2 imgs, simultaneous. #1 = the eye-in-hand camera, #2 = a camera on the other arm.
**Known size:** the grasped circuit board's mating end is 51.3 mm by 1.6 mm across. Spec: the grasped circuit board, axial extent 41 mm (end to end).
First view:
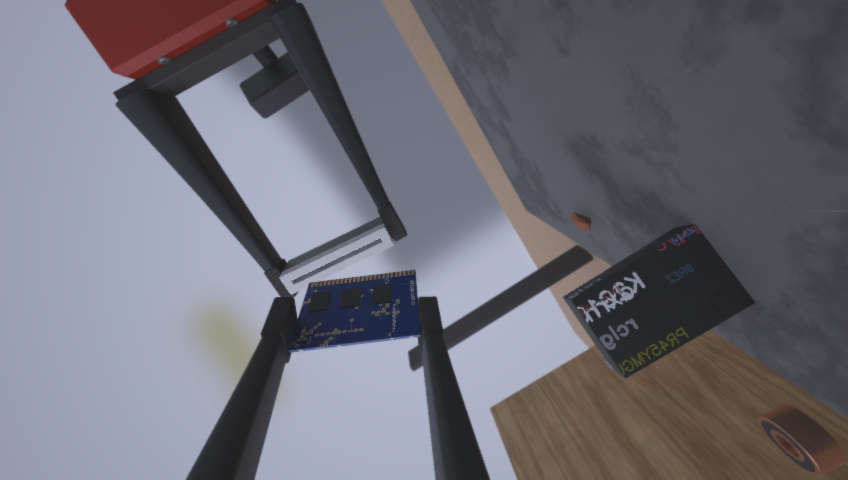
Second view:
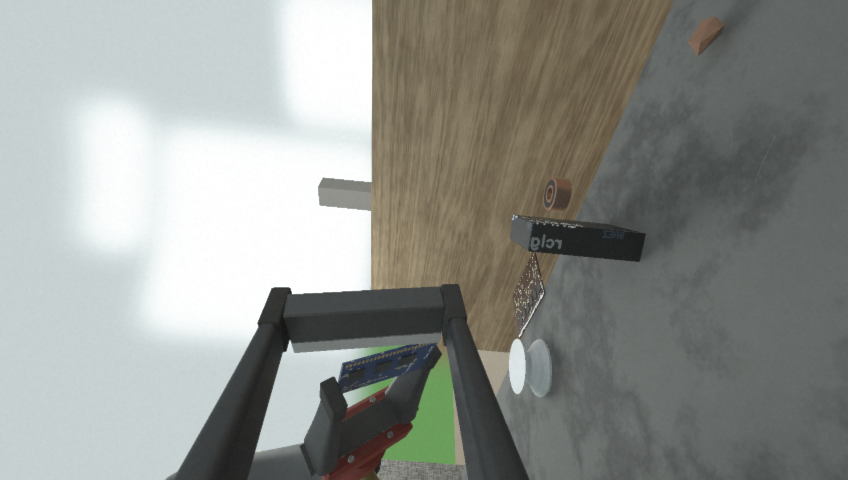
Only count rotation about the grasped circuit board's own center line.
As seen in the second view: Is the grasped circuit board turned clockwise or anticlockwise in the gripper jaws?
Clockwise
